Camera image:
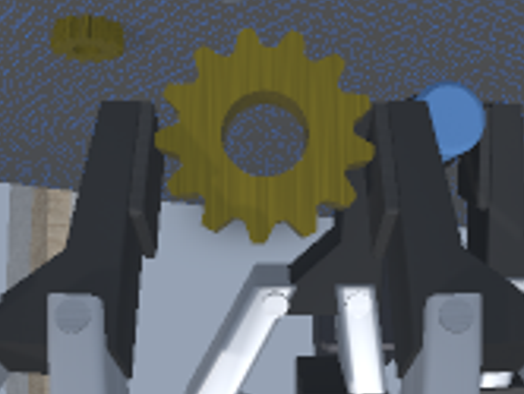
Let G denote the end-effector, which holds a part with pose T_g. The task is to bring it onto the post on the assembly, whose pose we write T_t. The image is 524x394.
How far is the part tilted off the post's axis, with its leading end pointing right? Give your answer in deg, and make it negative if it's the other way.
0.0
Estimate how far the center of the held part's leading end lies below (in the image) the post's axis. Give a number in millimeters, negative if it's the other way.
4.6
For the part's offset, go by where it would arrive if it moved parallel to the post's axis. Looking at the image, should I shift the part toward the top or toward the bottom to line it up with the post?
Shift it toward the top of the image.
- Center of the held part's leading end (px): (264, 143)
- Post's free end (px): (450, 116)
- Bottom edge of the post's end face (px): (451, 147)
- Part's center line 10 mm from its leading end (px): (264, 133)
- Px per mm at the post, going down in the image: 5.8
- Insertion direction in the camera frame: [0.00, 0.19, 0.98]
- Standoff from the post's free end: 0.2 mm
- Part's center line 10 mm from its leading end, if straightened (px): (264, 134)
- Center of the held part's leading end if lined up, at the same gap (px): (450, 116)
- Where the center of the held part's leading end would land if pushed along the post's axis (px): (264, 143)
